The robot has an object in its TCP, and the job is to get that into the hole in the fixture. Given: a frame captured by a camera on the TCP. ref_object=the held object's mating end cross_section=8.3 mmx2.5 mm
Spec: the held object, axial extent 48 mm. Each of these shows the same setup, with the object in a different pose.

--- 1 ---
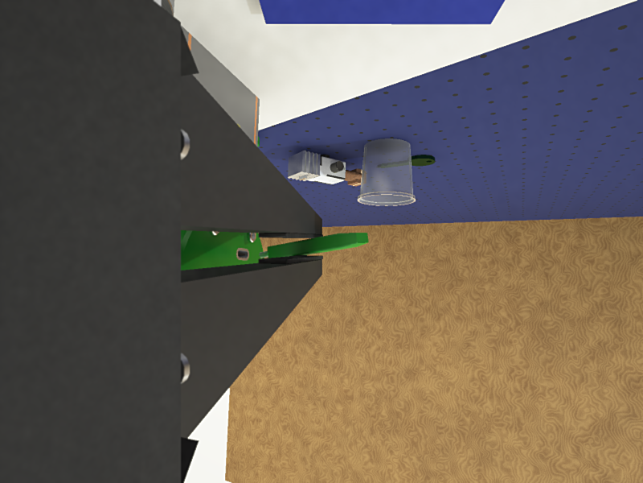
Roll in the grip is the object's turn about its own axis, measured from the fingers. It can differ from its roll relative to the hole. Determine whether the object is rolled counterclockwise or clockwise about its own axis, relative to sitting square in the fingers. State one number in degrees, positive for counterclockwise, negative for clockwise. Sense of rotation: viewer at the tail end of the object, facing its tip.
1
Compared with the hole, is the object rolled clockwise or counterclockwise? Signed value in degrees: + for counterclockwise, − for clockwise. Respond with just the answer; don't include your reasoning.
6
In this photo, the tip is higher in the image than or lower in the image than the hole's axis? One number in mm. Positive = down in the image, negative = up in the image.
0.1
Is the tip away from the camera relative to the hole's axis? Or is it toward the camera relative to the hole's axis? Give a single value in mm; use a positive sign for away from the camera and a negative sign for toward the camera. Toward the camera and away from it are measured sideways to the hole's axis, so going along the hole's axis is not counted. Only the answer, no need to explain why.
4.3
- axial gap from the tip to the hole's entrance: 8.6 mm

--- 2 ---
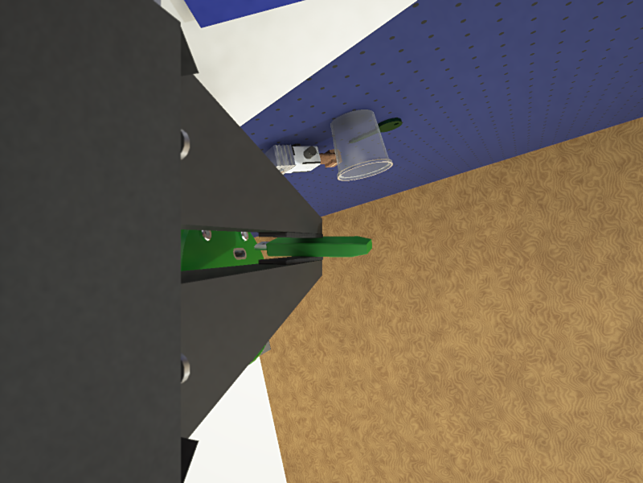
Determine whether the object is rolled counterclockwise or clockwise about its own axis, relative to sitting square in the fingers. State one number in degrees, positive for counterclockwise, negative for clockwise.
13
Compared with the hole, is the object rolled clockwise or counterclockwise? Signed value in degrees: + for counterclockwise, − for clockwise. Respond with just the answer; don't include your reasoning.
13
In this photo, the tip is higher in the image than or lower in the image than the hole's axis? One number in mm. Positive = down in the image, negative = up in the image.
-1.1
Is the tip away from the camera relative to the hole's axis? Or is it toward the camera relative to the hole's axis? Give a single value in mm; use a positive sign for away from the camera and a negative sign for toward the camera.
-5.0
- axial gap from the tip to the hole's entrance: 12.7 mm

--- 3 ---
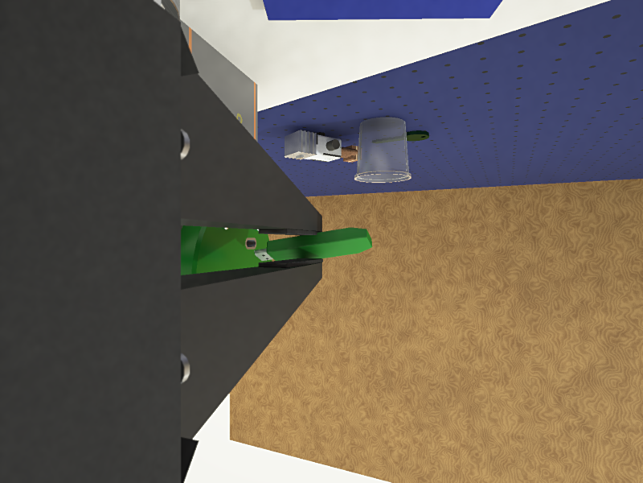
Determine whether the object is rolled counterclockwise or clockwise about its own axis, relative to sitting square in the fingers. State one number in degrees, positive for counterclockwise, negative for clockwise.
-25
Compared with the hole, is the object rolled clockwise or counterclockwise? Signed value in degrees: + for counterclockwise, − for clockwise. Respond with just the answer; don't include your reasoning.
-25
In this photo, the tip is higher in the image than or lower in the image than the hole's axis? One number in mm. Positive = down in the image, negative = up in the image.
5.3
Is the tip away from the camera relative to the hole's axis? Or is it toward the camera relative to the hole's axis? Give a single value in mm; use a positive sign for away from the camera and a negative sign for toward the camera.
-10.0
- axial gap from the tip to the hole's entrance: 8.7 mm

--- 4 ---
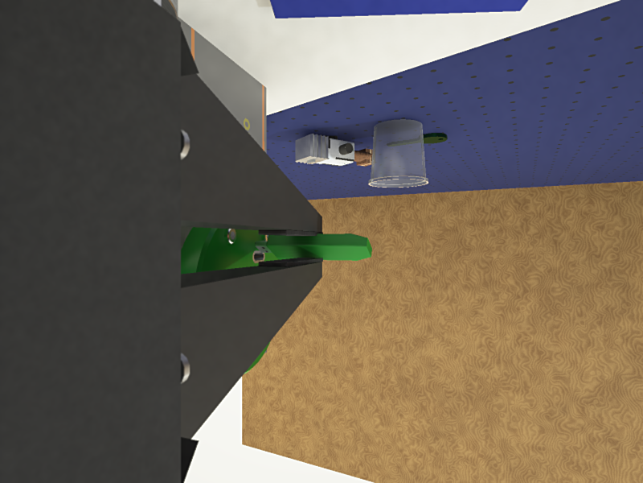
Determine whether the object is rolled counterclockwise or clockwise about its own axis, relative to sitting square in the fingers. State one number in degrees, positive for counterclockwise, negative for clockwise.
-27
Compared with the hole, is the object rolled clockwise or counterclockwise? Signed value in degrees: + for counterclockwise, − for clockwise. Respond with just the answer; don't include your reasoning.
-27
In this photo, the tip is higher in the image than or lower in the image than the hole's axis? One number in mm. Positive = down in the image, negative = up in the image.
-4.2
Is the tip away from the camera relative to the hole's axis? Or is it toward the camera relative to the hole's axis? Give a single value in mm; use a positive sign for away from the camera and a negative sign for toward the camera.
-0.5
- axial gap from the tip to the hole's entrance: 0.2 mm

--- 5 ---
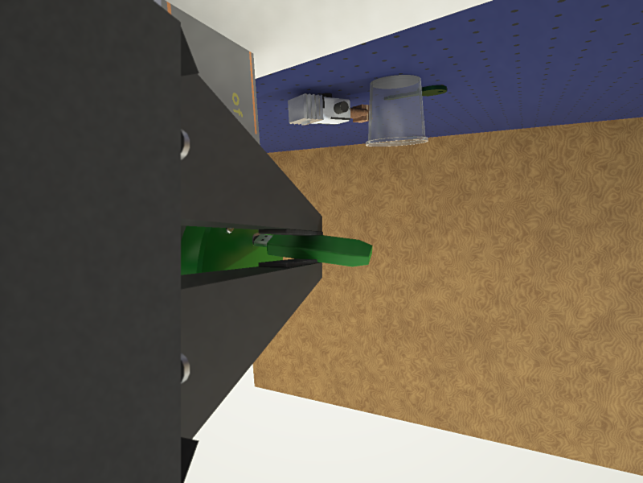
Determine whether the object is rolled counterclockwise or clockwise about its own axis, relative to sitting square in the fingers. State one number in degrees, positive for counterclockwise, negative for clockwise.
26
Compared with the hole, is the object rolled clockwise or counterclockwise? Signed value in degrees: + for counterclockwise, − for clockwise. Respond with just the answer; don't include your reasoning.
17
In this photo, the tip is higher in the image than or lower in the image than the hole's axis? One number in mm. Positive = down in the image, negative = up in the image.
0.4
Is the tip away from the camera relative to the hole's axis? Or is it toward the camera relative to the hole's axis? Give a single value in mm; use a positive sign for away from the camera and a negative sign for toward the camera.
-1.8
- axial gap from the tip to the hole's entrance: 0.4 mm

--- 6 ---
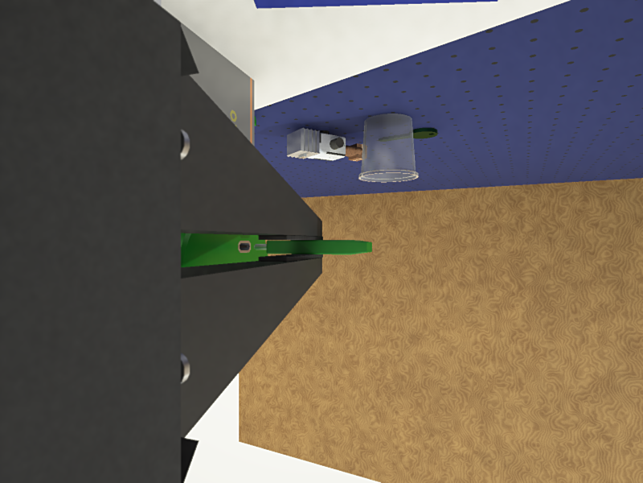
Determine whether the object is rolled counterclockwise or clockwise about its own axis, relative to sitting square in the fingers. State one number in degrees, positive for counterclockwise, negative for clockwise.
0
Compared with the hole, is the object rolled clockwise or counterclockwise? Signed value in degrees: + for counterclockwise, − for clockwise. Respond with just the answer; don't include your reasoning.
0
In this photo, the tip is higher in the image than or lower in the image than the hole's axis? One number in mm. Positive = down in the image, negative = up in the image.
0.0
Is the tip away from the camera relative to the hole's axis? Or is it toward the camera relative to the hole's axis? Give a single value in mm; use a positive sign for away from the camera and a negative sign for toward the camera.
0.0
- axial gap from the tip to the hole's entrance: 6.9 mm

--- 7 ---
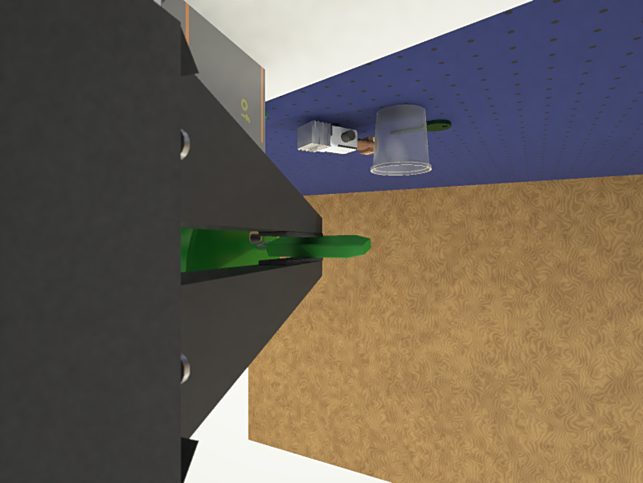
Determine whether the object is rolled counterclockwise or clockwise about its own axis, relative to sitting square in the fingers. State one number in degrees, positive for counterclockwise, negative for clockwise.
16
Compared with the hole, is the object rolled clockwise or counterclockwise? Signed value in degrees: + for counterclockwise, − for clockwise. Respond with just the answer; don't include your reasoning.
16
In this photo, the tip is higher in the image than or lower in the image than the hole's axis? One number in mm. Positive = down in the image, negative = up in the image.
3.6
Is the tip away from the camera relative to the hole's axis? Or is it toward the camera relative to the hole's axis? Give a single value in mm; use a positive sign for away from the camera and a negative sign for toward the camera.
4.0
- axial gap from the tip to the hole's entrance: 0.4 mm

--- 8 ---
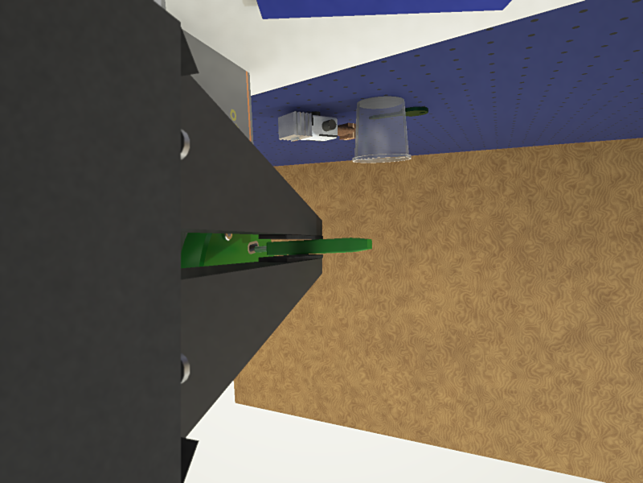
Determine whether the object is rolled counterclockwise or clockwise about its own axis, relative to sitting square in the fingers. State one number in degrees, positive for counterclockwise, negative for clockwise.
0
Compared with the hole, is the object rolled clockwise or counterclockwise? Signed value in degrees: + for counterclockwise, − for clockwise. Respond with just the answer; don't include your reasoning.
-6
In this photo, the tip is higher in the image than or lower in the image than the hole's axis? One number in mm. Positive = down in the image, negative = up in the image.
0.9
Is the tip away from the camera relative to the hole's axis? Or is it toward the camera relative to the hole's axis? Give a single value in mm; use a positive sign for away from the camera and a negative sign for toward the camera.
-6.5
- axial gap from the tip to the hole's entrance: 5.5 mm
